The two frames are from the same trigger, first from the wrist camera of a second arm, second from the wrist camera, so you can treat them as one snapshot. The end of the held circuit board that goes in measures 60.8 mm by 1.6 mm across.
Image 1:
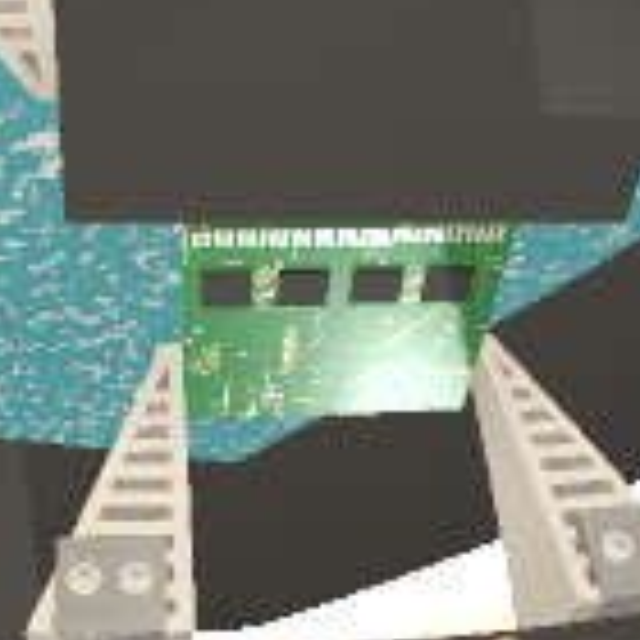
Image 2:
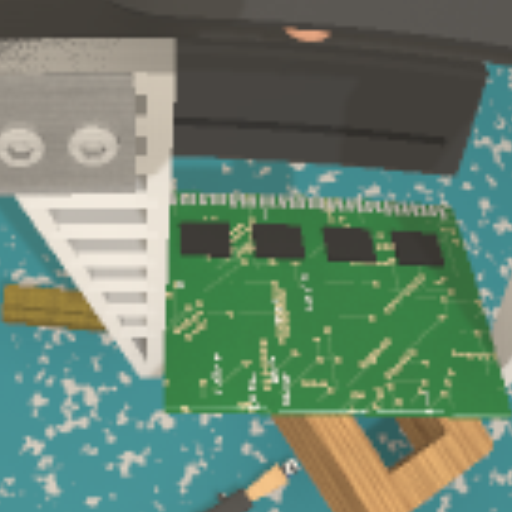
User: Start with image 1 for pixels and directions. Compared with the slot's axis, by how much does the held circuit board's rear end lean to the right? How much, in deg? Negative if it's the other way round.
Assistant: 1
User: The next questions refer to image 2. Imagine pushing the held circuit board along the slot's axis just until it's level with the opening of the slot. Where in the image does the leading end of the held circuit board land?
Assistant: (303, 147)
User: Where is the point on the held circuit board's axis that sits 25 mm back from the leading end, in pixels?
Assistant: (326, 289)
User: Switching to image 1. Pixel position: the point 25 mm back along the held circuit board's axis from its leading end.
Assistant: (339, 322)
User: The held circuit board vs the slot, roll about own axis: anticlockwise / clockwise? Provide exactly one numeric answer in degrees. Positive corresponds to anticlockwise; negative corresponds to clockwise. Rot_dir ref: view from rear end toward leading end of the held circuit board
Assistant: 0
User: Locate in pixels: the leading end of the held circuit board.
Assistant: (355, 224)
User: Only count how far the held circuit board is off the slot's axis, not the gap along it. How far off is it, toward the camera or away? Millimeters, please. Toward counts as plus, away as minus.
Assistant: -5 mm
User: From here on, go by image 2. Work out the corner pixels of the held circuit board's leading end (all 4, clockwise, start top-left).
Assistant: (167, 191), (447, 205), (445, 210), (167, 197)
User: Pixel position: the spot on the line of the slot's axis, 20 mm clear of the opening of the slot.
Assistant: (321, 185)
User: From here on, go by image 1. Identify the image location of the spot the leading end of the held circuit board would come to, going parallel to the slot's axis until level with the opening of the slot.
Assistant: (368, 139)
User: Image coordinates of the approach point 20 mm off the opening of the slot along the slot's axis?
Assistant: (365, 252)
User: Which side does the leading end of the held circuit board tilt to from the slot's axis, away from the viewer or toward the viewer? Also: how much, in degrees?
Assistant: 3° toward
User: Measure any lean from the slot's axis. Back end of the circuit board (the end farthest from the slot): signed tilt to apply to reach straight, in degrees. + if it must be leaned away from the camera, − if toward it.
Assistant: -3°
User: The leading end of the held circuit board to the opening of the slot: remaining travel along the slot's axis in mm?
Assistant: 18 mm
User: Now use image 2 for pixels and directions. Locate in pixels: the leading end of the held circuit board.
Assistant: (311, 198)
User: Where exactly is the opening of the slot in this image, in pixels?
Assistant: (311, 128)
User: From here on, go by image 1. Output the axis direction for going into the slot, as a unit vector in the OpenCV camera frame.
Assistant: [0.00, -0.78, -0.62]
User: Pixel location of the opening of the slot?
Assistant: (381, 157)
